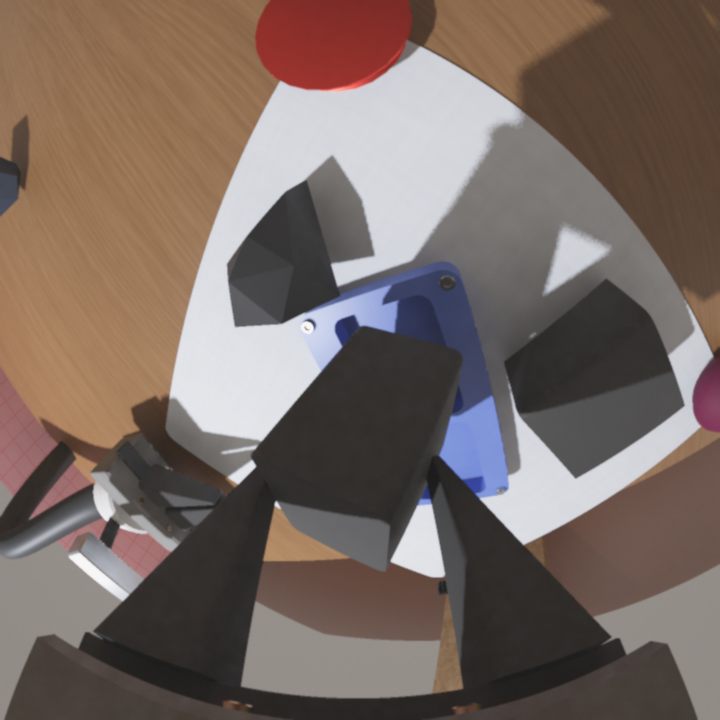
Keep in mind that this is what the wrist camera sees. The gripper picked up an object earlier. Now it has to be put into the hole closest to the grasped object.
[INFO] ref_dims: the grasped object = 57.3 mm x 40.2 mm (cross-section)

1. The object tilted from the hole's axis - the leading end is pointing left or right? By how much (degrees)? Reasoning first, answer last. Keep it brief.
Leading end at (404, 393)
50 mm back along its center line: (344, 497)
If it were straight, that would be at (384, 497)
The difference has a component of 39.7 px left
At about 3.32 px/mm, that's 39.7 / 3.32 = 12.0 mm
Its rear end leans asin(12.0 / 50) = 14° that way, so its leading end points right
=> 14° right
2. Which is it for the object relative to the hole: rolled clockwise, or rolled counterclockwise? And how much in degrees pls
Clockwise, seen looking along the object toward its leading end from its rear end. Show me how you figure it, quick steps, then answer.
Across its leading end, its midline runs from (360, 379) to (452, 409)
Matched to the hole, that would run from (364, 394) to (451, 393)
So it's rolled about 24° clockwise
=> 24° clockwise
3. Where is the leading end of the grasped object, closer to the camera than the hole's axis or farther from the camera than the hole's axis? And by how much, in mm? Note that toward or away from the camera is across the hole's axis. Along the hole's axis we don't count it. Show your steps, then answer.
Leading end at (404, 393), hole at (402, 368)
Gap along the axis ≈ 15.5 mm
Pushed straight in, it lands at (408, 372)
Its miss has a component of 2.6 px farther from the camera
Scale that way ≈ 1.9 px/mm
Offset = 2.6 / 1.9 = 1.4 mm
=> 1.4 mm farther
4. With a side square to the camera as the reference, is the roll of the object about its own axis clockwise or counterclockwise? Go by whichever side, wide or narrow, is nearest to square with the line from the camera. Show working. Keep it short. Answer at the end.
Across its leading end, its midline runs from (360, 379) to (452, 409)
Square to the camera, that would run from (361, 369) to (448, 417)
So it's rolled about 17° counterclockwise
=> Counterclockwise
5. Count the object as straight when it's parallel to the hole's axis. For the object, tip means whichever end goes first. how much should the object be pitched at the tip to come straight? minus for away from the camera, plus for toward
-10°
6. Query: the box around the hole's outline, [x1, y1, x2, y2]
[329, 291, 466, 426]
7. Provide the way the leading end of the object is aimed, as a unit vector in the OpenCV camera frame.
[0.46, -0.59, 0.66]
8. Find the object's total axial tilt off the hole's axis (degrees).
17
